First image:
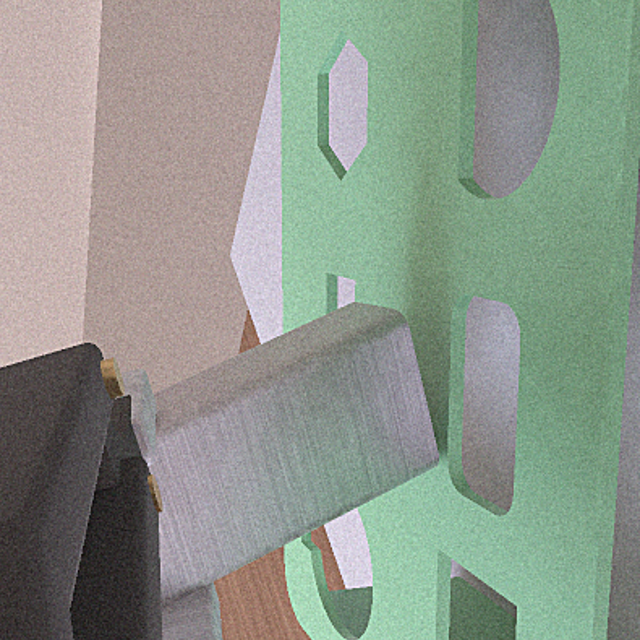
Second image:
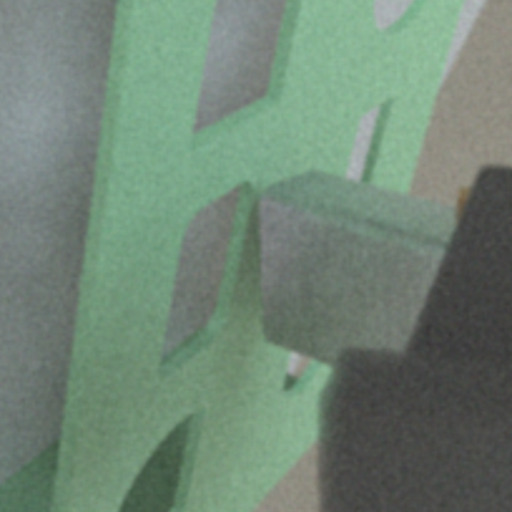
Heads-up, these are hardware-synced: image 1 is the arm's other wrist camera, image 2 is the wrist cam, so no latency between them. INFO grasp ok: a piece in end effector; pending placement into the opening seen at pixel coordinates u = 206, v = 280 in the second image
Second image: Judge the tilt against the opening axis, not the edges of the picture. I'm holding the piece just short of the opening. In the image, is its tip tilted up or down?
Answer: Down
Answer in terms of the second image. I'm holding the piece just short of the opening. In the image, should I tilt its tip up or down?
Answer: Up
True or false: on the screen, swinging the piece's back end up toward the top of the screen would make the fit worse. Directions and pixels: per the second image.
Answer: True
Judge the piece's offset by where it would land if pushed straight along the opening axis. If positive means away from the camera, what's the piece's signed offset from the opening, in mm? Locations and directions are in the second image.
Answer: +13.7 mm
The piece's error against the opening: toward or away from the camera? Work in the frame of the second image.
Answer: Away
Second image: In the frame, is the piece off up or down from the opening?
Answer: up
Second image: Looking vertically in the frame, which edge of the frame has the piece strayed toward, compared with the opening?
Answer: The top edge
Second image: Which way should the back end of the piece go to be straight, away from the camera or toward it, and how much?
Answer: Away from the camera, 19 degrees.
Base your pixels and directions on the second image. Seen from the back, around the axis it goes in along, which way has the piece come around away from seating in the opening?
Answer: Clockwise
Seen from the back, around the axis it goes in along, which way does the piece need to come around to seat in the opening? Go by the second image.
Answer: Counterclockwise
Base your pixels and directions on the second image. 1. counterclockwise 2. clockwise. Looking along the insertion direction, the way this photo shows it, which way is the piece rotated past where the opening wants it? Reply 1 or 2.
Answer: 2
